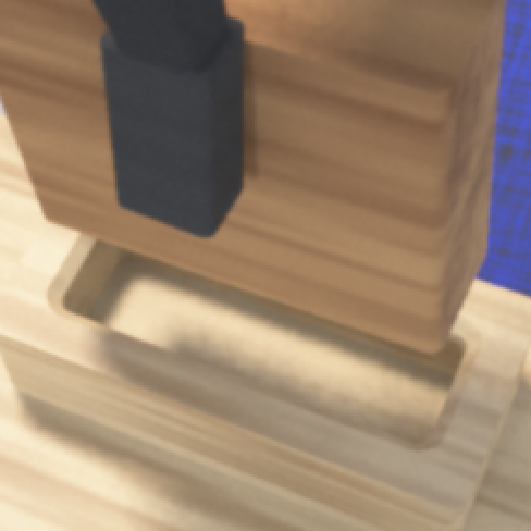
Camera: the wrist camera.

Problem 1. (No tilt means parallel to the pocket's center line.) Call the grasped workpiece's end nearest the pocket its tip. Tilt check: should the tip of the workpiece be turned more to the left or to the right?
left
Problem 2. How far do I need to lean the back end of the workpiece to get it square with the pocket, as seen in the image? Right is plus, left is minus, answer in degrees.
4°
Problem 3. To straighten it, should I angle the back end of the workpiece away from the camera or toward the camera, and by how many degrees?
Toward the camera, 3 degrees
